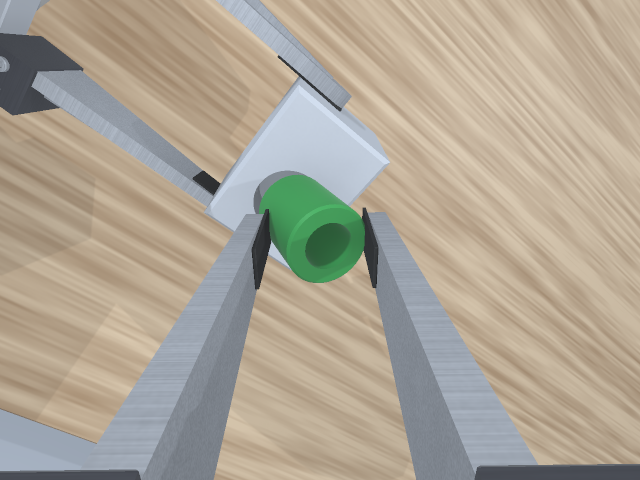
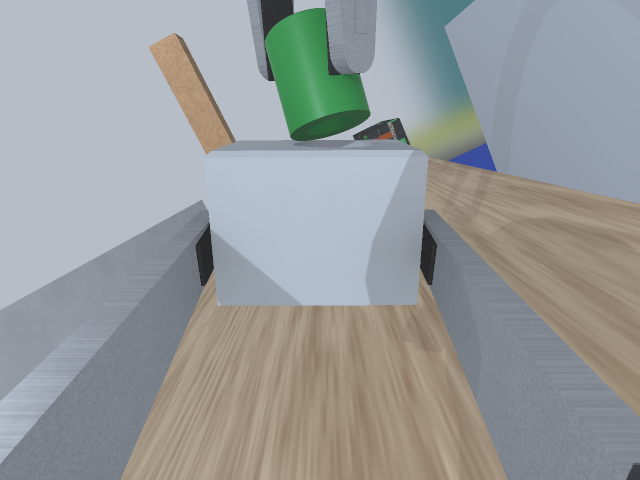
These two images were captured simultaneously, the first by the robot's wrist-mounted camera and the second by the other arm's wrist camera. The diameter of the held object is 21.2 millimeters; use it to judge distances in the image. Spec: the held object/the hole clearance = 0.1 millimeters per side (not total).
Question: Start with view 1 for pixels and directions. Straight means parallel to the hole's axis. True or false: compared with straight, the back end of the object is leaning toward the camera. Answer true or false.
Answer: true
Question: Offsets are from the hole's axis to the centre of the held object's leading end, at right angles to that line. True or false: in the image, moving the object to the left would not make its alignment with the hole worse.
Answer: True
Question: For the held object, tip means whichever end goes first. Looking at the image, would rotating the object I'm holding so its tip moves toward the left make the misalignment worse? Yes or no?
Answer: Yes
